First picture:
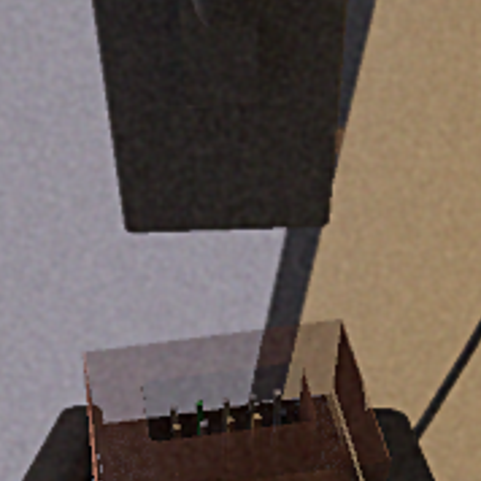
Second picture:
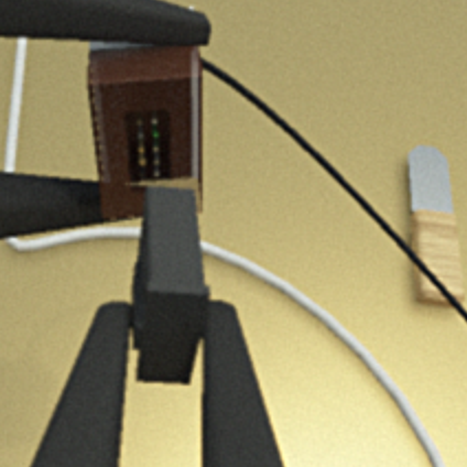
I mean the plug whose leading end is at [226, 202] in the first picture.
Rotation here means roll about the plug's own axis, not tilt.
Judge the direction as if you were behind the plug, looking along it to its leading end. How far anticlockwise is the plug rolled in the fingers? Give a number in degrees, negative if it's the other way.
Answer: -9
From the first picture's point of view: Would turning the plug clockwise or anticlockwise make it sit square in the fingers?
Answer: anticlockwise
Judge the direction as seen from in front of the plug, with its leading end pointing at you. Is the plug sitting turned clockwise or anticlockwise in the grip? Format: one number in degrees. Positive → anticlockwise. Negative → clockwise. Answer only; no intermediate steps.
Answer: +9
